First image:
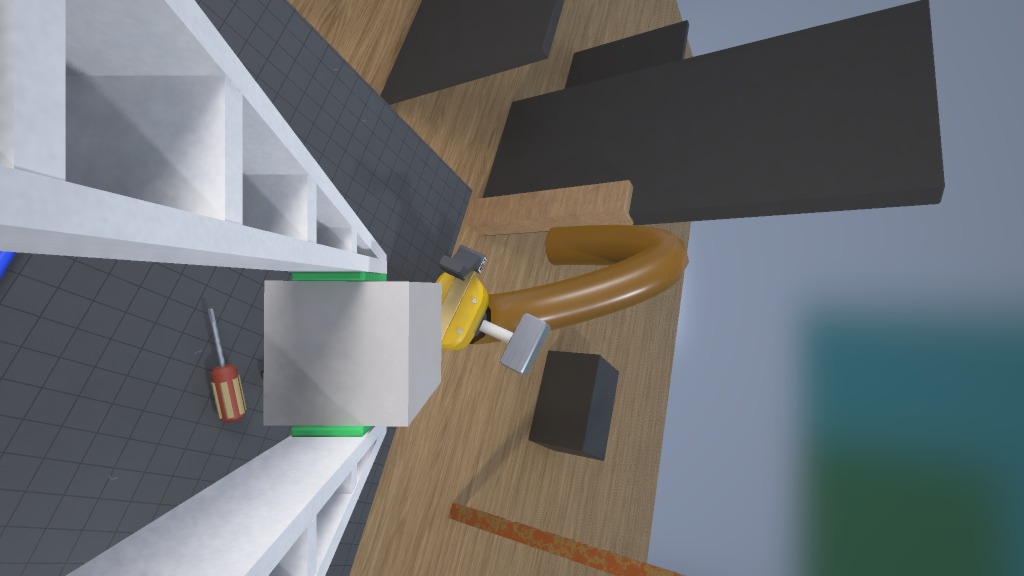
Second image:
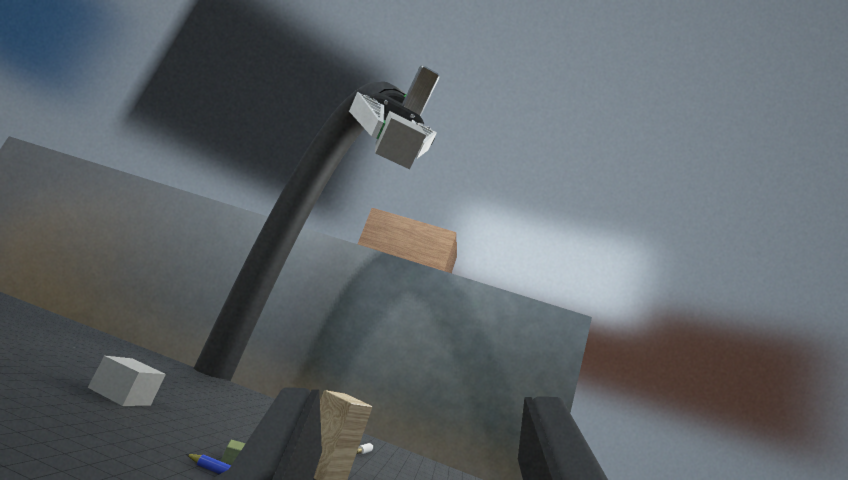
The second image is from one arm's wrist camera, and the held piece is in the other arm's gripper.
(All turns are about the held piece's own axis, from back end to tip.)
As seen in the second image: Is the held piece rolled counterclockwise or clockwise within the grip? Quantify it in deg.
0°
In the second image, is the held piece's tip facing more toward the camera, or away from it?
toward
